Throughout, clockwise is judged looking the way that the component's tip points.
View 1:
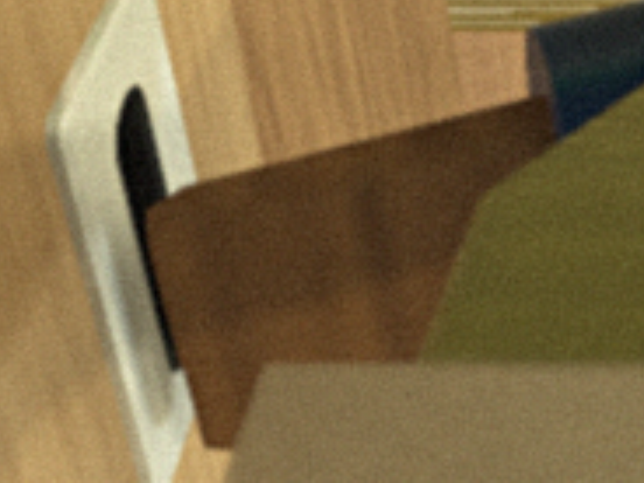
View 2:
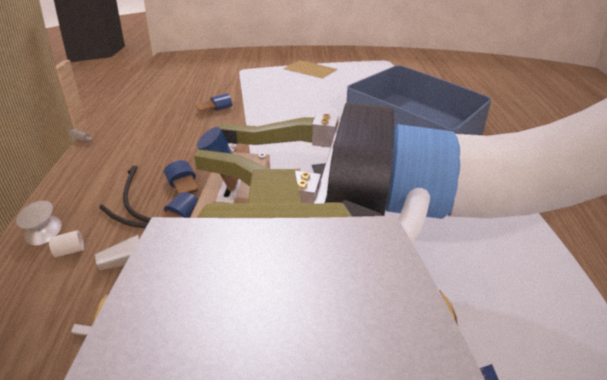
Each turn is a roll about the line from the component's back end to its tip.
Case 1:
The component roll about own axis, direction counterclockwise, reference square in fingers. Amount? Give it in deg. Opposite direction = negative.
5
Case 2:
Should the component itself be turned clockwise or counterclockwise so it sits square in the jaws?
Clockwise
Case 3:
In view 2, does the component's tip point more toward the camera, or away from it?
Away
